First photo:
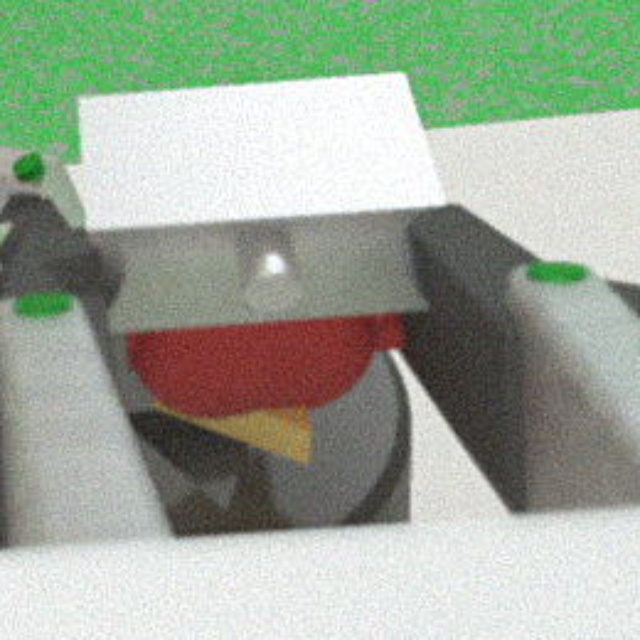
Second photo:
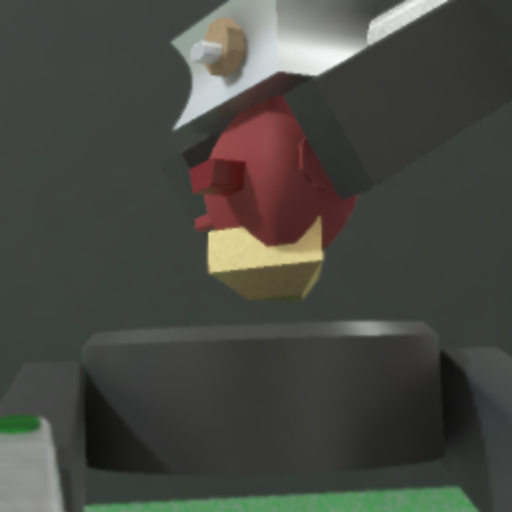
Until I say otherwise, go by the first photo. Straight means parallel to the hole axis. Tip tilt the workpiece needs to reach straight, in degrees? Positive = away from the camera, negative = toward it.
-3°

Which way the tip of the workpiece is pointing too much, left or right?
It points too much to the left.

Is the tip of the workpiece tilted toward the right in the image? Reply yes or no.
no

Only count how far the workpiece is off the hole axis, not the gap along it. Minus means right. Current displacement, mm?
-4.7 mm

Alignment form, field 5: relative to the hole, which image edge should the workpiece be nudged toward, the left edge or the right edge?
Left edge

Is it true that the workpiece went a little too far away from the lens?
No

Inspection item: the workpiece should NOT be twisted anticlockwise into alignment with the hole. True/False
True

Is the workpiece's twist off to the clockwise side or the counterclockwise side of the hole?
counterclockwise

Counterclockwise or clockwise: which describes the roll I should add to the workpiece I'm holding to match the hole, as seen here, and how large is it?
Clockwise, 23°.
